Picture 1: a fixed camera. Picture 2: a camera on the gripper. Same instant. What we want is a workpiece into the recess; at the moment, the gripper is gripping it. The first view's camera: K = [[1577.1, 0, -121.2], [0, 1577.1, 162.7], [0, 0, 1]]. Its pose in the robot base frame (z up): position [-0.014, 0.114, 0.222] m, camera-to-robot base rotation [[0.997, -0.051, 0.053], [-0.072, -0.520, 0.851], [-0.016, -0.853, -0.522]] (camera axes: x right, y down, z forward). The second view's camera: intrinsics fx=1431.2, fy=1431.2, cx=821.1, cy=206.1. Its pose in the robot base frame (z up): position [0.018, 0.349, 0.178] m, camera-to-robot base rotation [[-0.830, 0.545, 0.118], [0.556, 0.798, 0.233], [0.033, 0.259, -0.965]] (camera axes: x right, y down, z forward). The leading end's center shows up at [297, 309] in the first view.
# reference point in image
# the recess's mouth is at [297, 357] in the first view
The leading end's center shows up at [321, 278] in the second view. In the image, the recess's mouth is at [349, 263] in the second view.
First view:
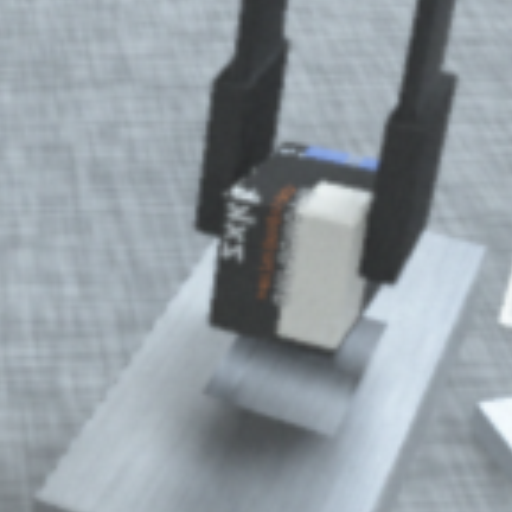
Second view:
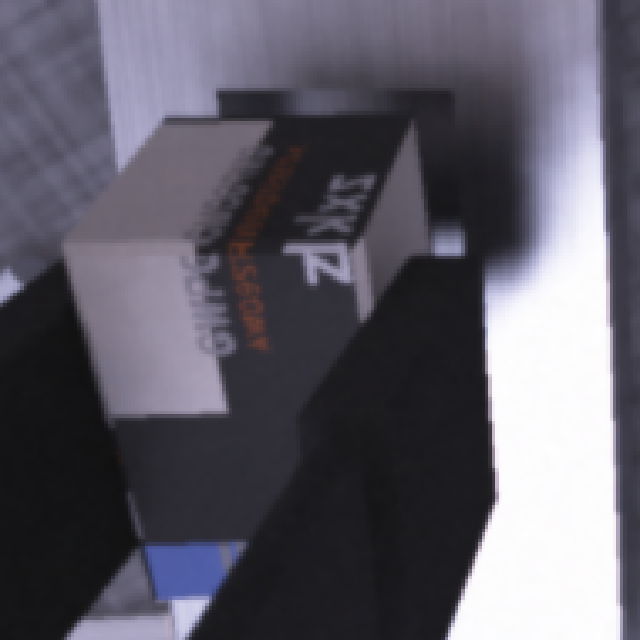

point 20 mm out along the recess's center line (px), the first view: [310, 277]
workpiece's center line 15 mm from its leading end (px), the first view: [307, 240]
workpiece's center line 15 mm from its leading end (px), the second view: [286, 355]
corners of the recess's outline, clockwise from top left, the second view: [215, 89], [453, 89], [474, 424], [251, 426]
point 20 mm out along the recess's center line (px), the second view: [293, 321]
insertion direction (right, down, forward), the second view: [-0.03, -0.26, 0.97]
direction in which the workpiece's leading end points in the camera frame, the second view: [-0.08, -0.46, 0.89]
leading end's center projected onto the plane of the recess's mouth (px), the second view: [357, 242]
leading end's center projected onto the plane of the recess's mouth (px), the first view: [289, 362]

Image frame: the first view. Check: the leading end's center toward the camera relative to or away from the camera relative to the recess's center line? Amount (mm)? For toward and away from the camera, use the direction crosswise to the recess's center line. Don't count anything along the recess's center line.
2.2 mm toward

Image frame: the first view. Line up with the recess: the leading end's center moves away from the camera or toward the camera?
away

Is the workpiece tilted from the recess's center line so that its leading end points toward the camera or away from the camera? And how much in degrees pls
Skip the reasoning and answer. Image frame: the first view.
12° toward

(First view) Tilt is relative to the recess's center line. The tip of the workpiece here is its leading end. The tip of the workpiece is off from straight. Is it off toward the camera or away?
toward

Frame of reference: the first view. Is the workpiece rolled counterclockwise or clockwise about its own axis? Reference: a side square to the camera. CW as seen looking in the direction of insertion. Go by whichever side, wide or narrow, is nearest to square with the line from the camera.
clockwise
